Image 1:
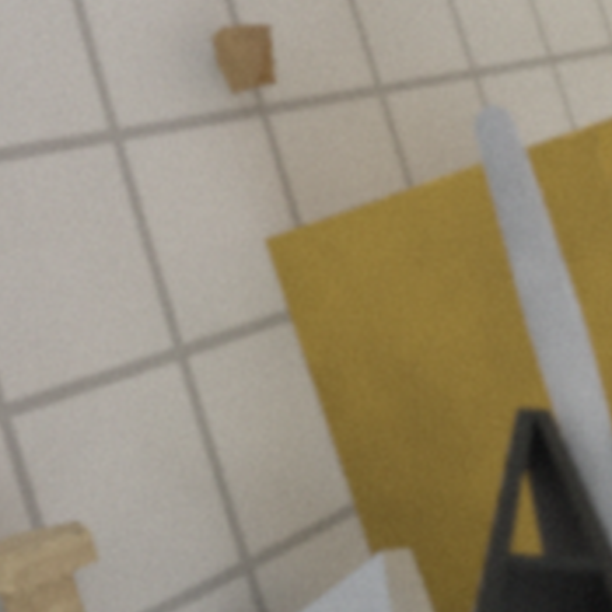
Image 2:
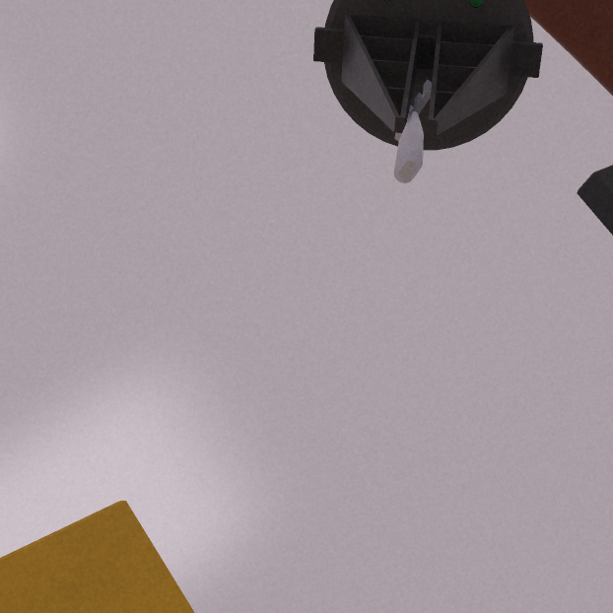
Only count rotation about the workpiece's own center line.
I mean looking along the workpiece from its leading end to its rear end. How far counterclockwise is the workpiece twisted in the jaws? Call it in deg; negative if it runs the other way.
-30

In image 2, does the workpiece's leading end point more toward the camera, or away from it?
toward
